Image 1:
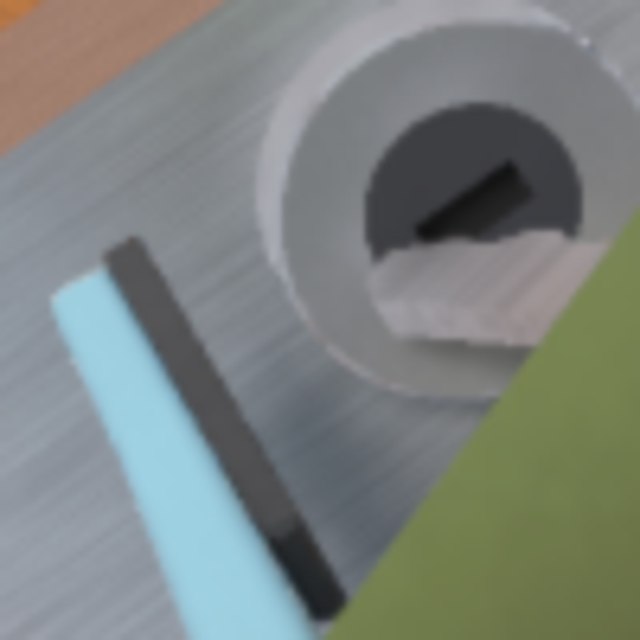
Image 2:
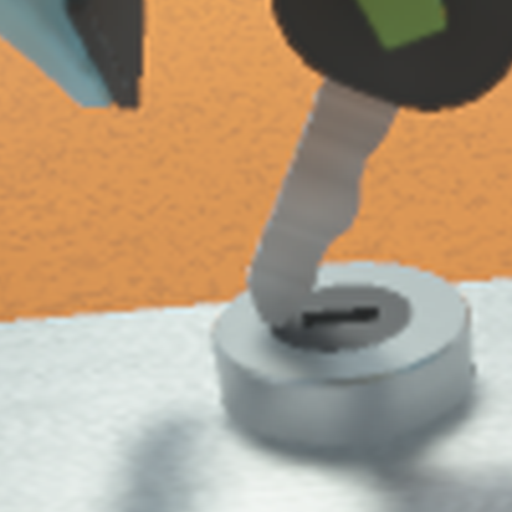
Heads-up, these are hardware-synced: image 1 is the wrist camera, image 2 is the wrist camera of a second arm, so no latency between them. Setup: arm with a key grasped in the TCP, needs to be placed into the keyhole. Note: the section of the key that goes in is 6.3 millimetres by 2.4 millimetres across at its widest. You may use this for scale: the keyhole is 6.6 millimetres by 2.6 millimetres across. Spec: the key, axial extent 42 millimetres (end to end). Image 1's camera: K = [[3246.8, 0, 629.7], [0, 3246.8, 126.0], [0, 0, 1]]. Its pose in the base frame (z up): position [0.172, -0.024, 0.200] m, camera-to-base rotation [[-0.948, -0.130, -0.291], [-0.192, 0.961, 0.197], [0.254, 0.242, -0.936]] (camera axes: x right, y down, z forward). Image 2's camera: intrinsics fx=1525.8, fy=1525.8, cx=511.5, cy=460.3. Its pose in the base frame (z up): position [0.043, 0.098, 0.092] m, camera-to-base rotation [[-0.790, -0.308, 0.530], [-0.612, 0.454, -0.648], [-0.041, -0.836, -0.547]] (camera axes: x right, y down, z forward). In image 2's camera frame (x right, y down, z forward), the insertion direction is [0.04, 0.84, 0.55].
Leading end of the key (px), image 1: (390, 278)
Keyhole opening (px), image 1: (474, 211)
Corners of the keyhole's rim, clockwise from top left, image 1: (411, 227), (510, 158), (535, 195), (438, 264)
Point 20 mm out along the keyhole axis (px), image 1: (559, 320)
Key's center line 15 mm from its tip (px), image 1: (552, 287)
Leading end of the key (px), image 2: (271, 317)
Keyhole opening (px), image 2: (341, 317)
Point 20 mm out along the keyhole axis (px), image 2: (315, 90)
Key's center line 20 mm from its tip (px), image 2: (355, 109)
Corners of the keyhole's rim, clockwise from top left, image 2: (302, 313), (379, 306), (380, 320), (302, 327)
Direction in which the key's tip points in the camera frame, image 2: [-0.41, 0.77, 0.49]
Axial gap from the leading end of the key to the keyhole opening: 0.6 mm
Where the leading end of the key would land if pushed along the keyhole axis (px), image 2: (272, 324)
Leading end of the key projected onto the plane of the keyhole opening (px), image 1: (388, 275)

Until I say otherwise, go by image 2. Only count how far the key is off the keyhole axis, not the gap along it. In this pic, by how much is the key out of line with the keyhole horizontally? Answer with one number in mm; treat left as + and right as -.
+5.8 mm

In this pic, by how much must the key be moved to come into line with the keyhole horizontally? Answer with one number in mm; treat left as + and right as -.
-5.8 mm

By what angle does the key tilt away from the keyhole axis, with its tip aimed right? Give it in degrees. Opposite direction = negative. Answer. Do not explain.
-26.0

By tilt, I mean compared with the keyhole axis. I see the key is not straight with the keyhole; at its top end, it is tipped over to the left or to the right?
It is tipped to the right.

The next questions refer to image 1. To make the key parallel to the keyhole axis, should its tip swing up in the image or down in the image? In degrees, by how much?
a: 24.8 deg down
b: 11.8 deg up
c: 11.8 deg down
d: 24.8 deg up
b

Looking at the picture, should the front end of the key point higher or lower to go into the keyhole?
higher
